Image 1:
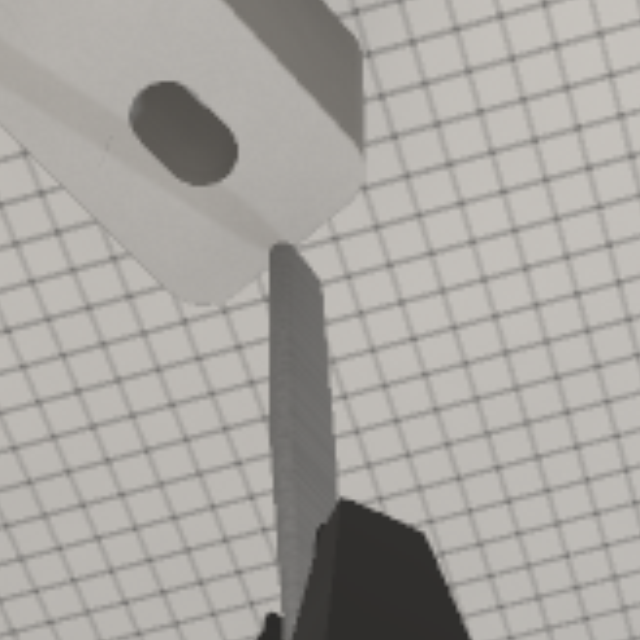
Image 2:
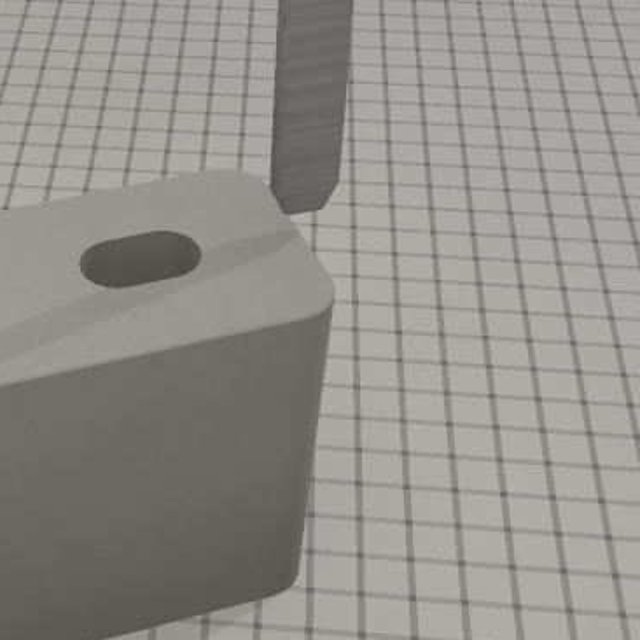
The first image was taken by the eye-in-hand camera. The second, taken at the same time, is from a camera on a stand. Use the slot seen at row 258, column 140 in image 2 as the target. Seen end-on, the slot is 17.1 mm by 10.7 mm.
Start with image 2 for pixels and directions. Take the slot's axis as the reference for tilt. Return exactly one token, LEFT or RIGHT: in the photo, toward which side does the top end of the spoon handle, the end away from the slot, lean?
LEFT

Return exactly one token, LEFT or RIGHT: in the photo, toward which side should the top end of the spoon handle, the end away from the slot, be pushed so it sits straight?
RIGHT

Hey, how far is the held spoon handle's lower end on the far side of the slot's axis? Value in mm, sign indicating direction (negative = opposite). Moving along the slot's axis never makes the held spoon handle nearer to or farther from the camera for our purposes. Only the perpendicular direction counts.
9.2

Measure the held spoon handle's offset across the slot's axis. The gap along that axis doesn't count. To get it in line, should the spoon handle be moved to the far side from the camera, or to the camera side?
To the camera side, 9.2 mm.

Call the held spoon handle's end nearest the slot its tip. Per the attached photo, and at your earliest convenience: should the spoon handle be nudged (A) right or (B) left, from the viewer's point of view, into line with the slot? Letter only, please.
B

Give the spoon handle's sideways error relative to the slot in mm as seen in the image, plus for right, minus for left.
+21.9 mm

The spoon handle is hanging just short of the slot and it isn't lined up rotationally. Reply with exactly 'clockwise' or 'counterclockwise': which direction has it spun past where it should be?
clockwise

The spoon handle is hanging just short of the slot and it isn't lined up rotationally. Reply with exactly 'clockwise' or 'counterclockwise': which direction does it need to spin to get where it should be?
counterclockwise

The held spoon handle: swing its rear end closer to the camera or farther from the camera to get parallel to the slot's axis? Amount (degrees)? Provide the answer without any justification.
4 degrees closer
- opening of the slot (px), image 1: x=184, y=134
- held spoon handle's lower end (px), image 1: x=295, y=260
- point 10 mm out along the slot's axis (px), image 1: x=176, y=158
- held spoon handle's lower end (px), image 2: x=302, y=208
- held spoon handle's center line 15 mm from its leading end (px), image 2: x=309, y=111
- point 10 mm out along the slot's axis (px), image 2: x=141, y=198
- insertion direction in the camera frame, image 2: [0.02, 0.72, 0.70]
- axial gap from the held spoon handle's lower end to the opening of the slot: 3.0 mm
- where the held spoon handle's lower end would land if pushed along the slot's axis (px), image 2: x=301, y=225
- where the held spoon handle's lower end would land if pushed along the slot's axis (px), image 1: x=296, y=252

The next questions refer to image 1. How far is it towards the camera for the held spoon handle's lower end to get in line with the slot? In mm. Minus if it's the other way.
14.6

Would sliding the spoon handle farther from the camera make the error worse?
Yes
